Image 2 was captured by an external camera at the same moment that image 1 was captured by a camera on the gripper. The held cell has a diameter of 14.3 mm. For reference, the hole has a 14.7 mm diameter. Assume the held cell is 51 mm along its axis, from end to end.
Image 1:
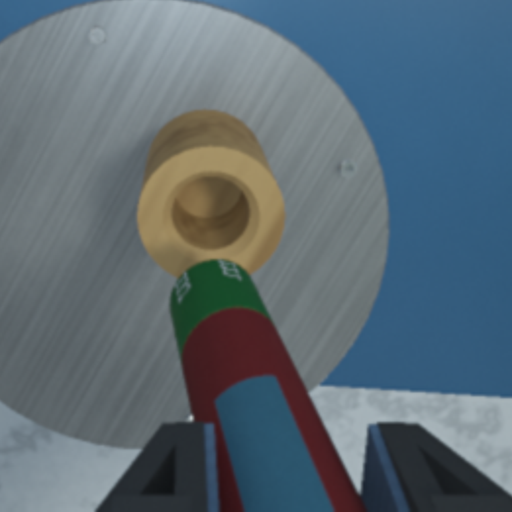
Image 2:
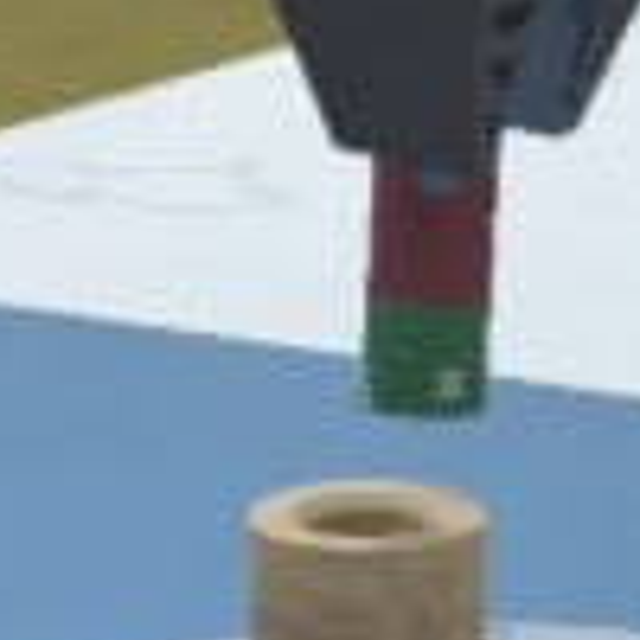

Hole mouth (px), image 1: (211, 217)
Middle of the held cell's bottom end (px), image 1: (212, 298)
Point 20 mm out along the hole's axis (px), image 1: (218, 281)
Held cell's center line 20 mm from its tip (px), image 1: (246, 395)
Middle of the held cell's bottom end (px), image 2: (422, 410)
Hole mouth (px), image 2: (367, 514)
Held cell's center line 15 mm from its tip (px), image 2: (429, 278)
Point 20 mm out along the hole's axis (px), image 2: (365, 345)
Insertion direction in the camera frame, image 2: [0.04, 0.95, 0.32]
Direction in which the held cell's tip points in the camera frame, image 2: [-0.03, 0.98, 0.18]
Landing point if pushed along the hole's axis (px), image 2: (423, 523)
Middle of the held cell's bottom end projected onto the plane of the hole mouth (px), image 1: (208, 254)
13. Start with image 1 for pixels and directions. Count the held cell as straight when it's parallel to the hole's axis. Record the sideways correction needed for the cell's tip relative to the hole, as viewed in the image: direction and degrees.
Right, 9.0°
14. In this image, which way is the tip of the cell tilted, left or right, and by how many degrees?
Left, 9.0 degrees
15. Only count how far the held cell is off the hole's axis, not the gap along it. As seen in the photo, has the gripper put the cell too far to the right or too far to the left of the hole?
It has put it too far to the left.
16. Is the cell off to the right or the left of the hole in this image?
The left
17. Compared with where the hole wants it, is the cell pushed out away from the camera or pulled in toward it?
Pushed out
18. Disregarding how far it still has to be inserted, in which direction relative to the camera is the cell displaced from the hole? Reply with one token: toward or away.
away
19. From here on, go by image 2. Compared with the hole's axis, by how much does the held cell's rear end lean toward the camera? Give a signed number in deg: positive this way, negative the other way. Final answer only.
-8.2
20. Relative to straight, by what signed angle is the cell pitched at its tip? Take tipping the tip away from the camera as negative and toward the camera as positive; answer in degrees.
+8.2°
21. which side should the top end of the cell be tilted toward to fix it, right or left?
left
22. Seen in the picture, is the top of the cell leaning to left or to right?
right
